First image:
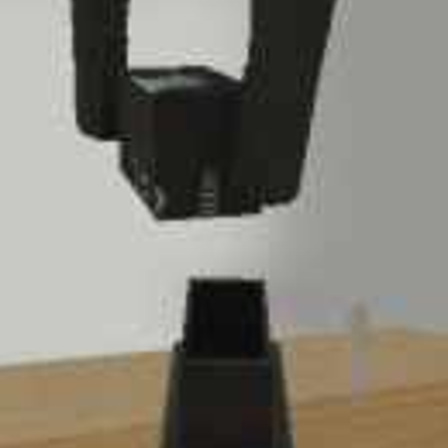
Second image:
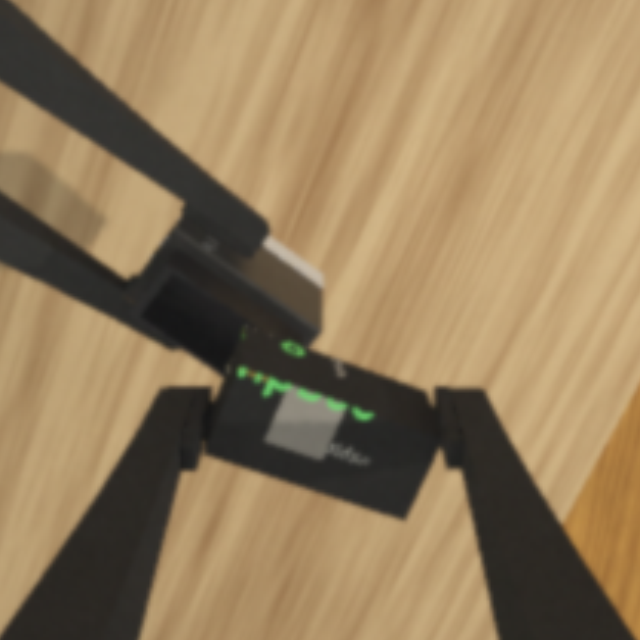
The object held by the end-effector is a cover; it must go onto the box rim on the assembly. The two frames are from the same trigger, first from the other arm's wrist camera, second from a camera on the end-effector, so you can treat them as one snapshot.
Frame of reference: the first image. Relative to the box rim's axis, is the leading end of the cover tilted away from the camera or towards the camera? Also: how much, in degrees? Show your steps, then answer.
If it were straight, the cover would be seen about 74° from end-on
It's seen about 77° from end-on
Its back end leans 77 - 74 = 3° away from the camera, so its leading end points towards the camera
Answer: towards, 3 degrees

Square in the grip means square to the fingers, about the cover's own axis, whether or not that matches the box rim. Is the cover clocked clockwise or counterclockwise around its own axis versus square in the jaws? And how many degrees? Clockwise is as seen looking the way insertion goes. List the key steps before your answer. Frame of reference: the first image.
Across its leading end, its midline runs from (135, 194) to (231, 189)
Square in the fingers, that would run from (142, 198) to (223, 185)
So it's rolled about 22° clockwise
Answer: clockwise, 22 degrees

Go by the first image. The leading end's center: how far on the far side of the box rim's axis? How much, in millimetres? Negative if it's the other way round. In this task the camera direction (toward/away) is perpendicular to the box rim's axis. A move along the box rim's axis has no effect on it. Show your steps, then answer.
The first image: leading end at (184, 191), box rim at (226, 316)
The second image: leading end at (320, 395), box rim at (216, 336)
Let g be the gap along the axis, d the offset away from the first image's camera, and s the offset to the right in the first image
s ≈ -5.3 mm
In the first image it looks 16.7 mm out along the axis: 0.92 g + 0.4 d + 0.01 s = 16.7
In the second image it looks 17.5 mm across the axis (right is positive): 0.96 d - 0.29 s = 17.5
Solving: g = 11.0 mm, d = 16.6 mm
Answer: +16.6

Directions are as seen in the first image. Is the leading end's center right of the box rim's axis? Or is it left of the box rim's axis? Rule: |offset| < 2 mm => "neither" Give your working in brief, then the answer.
Leading end at (184, 191), box rim at (226, 316)
Gap along the axis ≈ 11.0 mm
Pushed straight on, it lands at (185, 269)
Its miss has a component of 40.8 px left
Scale that way ≈ 7.74 px/mm
Offset = 40.8 / 7.74 = 5.3 mm
Answer: left

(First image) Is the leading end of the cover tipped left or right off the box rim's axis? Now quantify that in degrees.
0 degrees

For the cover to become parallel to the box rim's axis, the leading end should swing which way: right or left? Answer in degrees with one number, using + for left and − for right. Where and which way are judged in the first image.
0

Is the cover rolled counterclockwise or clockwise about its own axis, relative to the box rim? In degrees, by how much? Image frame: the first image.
counterclockwise, 15 degrees

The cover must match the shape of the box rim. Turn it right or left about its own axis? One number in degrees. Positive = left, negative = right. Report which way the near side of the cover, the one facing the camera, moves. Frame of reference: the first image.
+15
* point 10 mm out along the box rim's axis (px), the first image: (226, 238)
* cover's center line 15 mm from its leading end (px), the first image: (182, 78)
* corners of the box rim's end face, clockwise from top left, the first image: (188, 278), (264, 278), (274, 365), (178, 365)
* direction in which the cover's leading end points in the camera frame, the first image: [-0.01, 0.96, 0.29]
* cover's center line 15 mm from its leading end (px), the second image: (325, 446)
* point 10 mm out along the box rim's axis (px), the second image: (208, 360)
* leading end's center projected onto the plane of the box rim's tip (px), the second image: (320, 367)

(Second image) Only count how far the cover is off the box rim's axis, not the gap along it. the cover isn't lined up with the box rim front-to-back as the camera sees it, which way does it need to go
forward, toward the camera

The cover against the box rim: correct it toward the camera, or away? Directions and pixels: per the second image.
toward the camera
